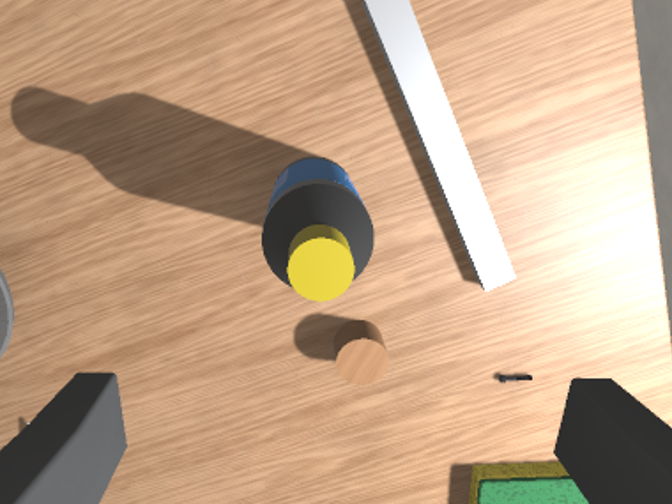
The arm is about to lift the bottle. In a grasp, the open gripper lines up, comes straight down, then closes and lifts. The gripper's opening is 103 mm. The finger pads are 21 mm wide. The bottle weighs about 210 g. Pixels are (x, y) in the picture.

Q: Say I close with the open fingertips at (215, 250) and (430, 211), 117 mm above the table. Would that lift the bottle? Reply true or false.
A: true
